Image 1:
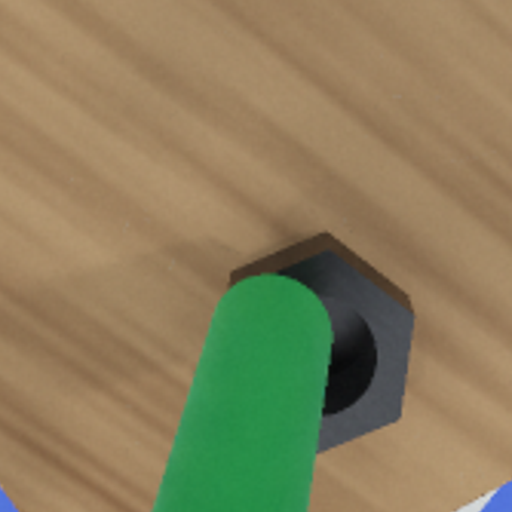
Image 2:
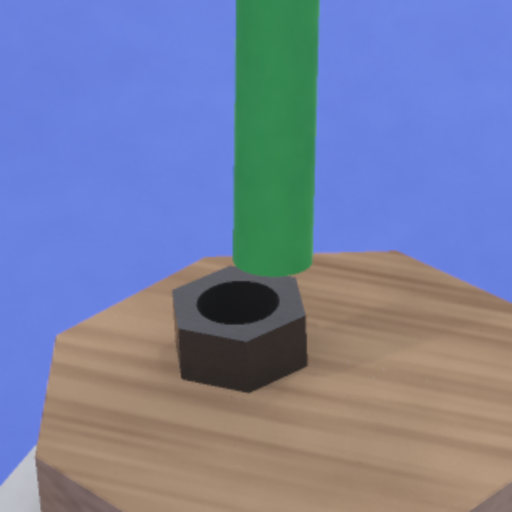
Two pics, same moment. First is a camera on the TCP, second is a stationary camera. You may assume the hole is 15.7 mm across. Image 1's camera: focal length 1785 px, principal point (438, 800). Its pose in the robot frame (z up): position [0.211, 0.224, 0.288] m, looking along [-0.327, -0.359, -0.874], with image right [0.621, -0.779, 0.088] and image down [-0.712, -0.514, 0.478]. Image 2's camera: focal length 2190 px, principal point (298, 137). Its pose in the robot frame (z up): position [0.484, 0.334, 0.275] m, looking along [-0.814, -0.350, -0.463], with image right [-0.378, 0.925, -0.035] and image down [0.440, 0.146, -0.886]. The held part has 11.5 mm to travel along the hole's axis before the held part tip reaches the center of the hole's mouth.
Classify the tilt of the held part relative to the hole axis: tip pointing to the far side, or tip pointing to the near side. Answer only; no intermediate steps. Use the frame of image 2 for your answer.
Near side

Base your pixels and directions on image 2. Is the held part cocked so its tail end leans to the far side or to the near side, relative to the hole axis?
Far side

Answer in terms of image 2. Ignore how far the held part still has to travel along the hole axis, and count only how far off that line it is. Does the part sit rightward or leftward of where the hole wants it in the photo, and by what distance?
Rightward, 6.8 mm

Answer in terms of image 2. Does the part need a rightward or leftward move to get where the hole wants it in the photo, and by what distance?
Leftward, 6.8 mm

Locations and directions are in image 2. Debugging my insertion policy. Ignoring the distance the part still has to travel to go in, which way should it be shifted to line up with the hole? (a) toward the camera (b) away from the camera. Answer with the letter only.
b

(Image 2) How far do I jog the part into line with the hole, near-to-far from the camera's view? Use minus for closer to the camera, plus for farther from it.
+4.4 mm

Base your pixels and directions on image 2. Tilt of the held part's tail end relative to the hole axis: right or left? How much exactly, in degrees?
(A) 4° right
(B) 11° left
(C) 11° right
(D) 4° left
A

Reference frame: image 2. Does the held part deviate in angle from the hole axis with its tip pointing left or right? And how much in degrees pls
Left, 4°
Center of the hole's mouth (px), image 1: (316, 357)
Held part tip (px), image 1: (271, 334)
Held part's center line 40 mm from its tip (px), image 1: (241, 468)
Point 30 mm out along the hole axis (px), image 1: (324, 425)
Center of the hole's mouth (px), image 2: (238, 302)
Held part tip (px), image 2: (272, 260)
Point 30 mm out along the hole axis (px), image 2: (230, 161)
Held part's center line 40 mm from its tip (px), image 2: (276, 53)
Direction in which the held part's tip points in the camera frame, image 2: [-0.02, 0.93, 0.36]
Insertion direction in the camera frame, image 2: [0.04, 0.89, 0.46]
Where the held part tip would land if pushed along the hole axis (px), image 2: (275, 313)
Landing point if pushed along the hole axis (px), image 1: (271, 312)
